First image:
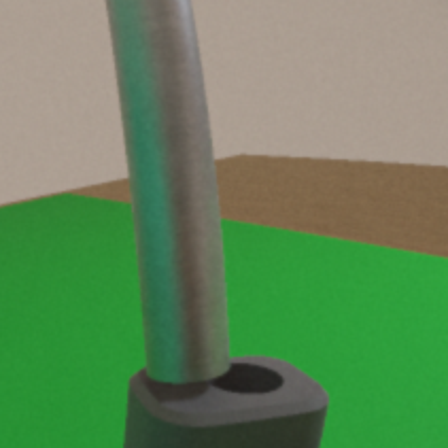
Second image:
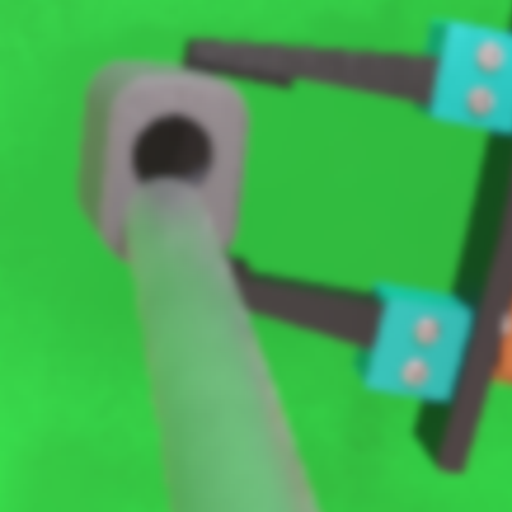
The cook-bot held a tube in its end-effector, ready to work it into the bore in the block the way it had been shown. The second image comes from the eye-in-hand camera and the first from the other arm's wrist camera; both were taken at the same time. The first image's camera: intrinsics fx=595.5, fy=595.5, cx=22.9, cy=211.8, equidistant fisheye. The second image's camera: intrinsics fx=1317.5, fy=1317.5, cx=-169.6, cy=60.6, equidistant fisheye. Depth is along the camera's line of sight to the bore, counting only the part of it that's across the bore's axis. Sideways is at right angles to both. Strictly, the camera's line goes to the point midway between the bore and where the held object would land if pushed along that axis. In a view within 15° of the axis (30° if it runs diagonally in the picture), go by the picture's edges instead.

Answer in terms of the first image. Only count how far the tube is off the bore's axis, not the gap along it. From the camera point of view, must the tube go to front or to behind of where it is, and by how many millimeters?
To behind, 3.8 mm

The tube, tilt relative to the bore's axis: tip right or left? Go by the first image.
right

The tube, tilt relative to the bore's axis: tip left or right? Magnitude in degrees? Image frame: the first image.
right, 9 degrees

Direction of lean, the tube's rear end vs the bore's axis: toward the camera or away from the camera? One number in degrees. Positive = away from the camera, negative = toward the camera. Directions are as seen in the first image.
2
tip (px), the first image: [188, 368]
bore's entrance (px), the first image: [243, 377]
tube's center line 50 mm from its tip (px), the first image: [157, 57]
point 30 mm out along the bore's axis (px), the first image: [259, 198]
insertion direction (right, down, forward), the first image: [-0.01, 0.99, 0.12]
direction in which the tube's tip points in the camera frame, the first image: [0.11, 0.99, 0.04]
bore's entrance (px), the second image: [172, 156]
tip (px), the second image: [165, 219]
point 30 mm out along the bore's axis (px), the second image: [214, 186]
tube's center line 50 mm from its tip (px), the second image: [197, 336]
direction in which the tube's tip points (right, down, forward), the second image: [0.16, -0.18, 0.97]
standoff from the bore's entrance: 2.3 mm
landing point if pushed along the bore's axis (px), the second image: [162, 216]
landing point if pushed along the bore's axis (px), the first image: [186, 381]

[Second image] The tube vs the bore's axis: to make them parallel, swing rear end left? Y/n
no

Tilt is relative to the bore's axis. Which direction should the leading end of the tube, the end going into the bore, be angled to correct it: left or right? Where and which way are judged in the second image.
left
